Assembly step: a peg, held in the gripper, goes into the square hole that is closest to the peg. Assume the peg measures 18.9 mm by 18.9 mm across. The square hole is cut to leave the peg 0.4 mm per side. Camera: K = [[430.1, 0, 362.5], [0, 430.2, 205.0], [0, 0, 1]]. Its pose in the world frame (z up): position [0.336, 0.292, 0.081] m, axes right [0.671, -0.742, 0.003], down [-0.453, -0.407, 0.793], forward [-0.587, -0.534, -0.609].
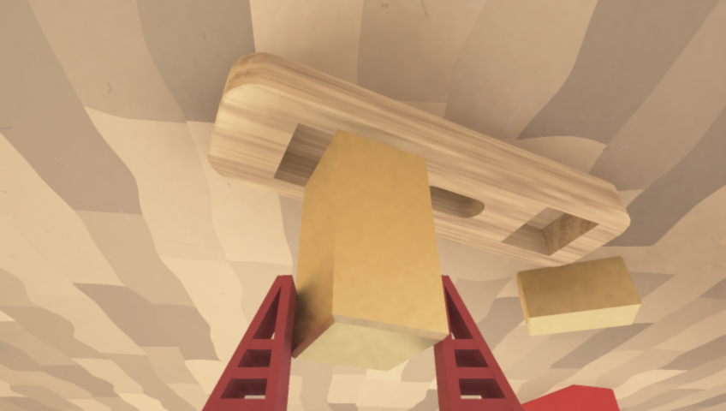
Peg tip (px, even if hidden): (362, 170)
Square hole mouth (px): (325, 164)
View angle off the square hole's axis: 47°
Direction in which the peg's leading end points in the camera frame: [-0.01, -0.80, 0.60]
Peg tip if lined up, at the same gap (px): (323, 194)
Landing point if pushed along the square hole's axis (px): (362, 140)
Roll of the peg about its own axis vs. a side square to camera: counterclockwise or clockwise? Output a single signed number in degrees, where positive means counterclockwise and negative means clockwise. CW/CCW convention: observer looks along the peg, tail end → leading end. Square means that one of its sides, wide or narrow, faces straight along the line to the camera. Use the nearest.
-26
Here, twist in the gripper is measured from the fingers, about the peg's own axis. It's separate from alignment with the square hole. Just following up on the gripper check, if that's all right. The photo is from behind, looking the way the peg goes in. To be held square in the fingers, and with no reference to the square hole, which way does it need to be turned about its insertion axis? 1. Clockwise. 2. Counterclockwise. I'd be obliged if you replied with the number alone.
2
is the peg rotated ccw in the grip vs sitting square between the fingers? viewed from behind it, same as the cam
no
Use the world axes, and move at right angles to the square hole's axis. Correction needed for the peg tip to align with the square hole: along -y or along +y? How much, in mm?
+y, 1 mm
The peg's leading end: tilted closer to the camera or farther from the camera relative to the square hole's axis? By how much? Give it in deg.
0°
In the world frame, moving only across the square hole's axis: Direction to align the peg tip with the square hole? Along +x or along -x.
-x
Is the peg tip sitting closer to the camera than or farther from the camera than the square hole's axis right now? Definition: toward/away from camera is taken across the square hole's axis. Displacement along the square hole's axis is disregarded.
Closer
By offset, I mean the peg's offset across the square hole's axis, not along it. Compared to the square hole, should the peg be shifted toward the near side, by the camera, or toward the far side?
Toward the far side, 8 mm.
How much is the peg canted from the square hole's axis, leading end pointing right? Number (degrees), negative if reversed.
0
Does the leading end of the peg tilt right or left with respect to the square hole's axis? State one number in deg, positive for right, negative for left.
0
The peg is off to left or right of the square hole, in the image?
Right
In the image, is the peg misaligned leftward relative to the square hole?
No
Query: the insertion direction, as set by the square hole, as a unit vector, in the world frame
[0.00, 0.00, -1.00]
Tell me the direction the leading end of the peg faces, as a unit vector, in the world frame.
[0.00, 0.01, -1.00]
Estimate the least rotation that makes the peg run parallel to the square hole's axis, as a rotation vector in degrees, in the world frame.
[-1, 0, 0]
